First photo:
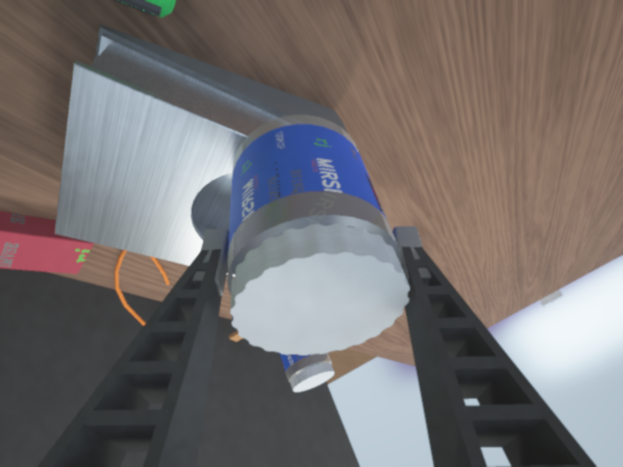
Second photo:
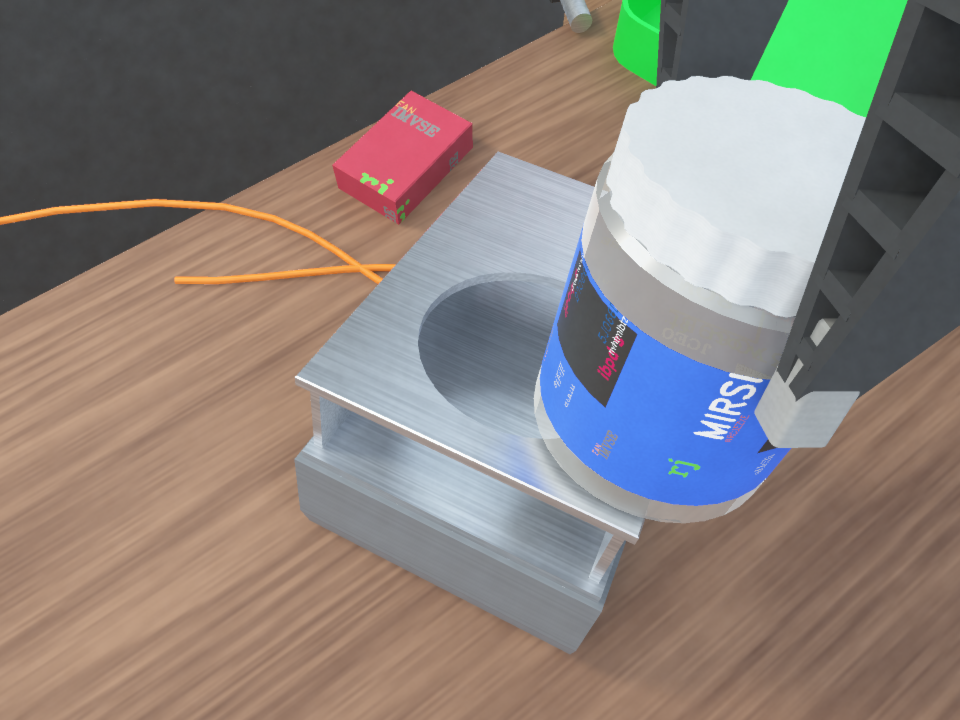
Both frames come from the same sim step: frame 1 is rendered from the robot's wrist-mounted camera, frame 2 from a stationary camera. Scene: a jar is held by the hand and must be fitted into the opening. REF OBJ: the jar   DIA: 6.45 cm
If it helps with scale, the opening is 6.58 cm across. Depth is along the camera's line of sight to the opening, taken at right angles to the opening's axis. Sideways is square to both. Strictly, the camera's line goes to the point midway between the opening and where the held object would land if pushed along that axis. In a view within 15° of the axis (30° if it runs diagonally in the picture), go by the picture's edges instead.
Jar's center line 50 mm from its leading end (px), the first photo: (309, 243)
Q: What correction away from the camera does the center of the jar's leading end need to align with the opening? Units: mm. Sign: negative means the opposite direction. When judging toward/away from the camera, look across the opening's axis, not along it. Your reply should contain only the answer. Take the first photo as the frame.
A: +30.2
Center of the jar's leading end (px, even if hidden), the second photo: (648, 419)
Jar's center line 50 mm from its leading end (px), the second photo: (718, 286)
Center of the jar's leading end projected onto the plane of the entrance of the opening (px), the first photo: (297, 172)
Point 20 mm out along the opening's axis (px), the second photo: (543, 297)
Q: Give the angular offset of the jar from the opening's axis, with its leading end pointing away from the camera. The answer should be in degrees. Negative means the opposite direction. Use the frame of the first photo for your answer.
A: -0.2
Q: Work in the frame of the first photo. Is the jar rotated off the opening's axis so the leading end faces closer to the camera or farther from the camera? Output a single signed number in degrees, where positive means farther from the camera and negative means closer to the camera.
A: -0.2
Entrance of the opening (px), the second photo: (529, 346)
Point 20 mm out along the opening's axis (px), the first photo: (251, 245)
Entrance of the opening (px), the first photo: (251, 219)
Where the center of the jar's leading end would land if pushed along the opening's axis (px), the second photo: (647, 421)
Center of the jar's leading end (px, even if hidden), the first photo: (297, 172)
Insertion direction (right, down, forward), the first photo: [-0.12, -0.70, 0.71]
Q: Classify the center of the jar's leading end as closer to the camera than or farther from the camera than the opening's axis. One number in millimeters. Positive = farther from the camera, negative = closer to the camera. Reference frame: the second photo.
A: -10.7
